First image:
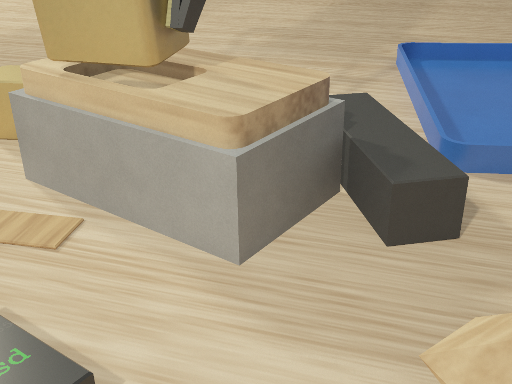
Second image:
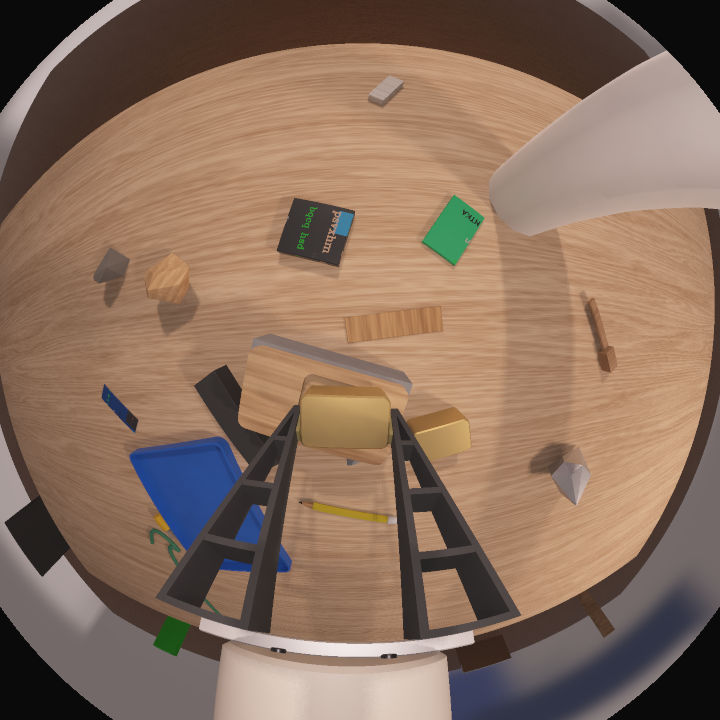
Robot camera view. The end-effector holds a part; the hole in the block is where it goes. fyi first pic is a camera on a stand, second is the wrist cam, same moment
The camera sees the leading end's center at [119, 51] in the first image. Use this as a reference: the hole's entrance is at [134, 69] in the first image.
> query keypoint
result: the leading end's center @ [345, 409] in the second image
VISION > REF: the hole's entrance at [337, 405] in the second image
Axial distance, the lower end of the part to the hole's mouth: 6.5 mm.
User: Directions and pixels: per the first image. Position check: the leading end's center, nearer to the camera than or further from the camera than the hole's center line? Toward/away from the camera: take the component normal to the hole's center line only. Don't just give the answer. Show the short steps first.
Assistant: The first image: leading end at [119, 51], hole at [134, 69]
The second image: leading end at [345, 409], hole at [337, 405]
Let g be the gap along the axis, d the offset away from the first image's camera, and s the offset to the right in the first image
s ≈ -4.7 mm
In the first image it looks 7.0 mm out along the axis: 0.97 g + 0.25 d = 7.0
In the second image it looks 5.6 mm across the axis (right is positive): 0.7 d - 0.72 s = 5.6
Solving: g = 6.4 mm, d = 3.2 mm
Answer: further
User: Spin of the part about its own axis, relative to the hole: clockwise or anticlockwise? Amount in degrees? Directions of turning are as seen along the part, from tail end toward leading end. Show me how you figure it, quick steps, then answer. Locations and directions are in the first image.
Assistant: Across its leading end, its midline runs from [69, 48] to [173, 54]
Matched to the hole, that would run from [79, 43] to [163, 59]
So it's rolled about 14° anticlockwise
Answer: 14° anticlockwise
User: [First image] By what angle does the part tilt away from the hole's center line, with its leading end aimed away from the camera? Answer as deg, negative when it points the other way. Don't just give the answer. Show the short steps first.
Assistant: If it were straight, the part would be seen about 77° from end-on
It's seen about 73° from end-on
Its tail end leans 77 - 73 = 4° nearer to the camera, so its leading end points further from the camera
Answer: 4
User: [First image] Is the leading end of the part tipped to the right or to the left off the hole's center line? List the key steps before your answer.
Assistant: Leading end at [119, 51]
10 mm back along its center line: [114, 24]
If it were straight, that would be at [116, 23]
The difference has a component of 2.3 px to the left
At about 2.8 px/mm, that's 2.3 / 2.8 = 0.8 mm
Its tail end leans asin(0.8 / 10) = 5° that way, so its leading end points to the right
Answer: right
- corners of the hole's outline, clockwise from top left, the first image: [56, 69], [121, 52], [213, 70], [151, 91]
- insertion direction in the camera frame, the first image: [0.01, 0.90, 0.44]
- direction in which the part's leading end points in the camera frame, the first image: [0.07, 0.85, 0.52]
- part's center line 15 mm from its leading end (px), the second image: [345, 415]
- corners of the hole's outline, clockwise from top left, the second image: [305, 371], [381, 393], [366, 436], [295, 416]
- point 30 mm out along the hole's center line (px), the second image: [333, 424]
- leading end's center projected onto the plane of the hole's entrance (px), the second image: [345, 405]
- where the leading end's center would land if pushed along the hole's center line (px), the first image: [121, 68]
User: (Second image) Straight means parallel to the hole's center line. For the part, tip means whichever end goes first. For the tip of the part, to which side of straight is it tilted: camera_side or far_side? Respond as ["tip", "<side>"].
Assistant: ["tip", "far_side"]
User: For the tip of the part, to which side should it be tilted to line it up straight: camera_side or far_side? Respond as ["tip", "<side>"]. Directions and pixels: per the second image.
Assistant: ["tip", "camera_side"]
